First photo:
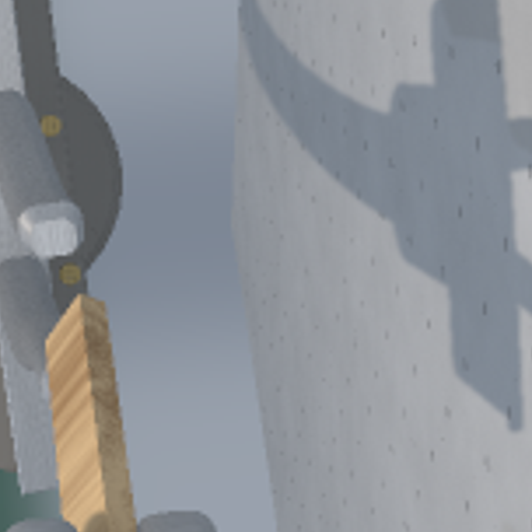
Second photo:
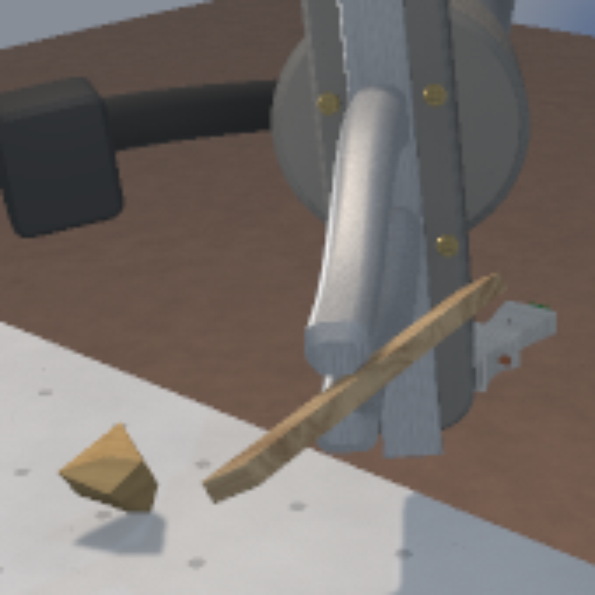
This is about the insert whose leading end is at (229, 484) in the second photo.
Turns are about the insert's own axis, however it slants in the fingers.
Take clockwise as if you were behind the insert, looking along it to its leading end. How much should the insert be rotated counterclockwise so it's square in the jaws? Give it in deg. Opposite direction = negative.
+26
